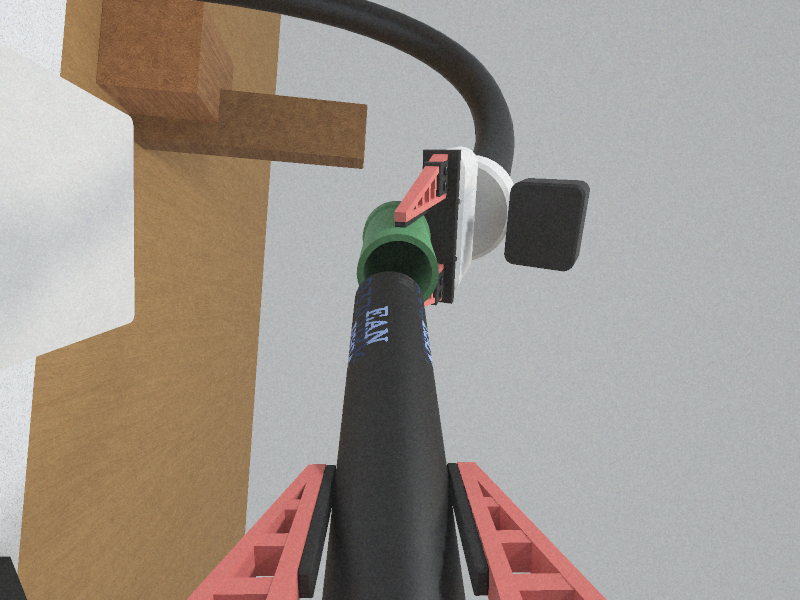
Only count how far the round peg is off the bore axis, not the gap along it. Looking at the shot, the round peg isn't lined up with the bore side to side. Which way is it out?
Left

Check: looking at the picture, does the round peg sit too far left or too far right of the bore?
Too far left

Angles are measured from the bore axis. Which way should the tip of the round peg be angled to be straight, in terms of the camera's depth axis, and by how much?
Away from the camera, 11°

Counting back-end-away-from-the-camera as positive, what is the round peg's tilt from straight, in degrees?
11 degrees

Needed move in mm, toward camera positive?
4.5 mm

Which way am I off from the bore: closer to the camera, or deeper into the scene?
Deeper into the scene.
